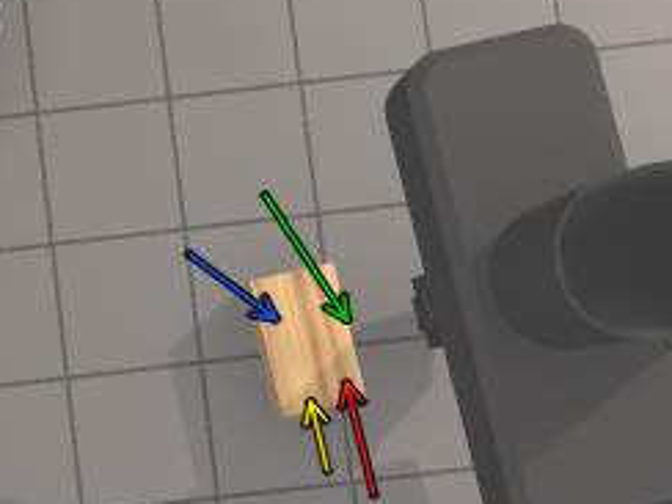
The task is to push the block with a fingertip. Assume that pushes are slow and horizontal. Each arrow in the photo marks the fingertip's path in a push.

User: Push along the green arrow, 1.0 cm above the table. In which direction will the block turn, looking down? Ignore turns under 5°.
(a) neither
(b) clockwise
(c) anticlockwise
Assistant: b
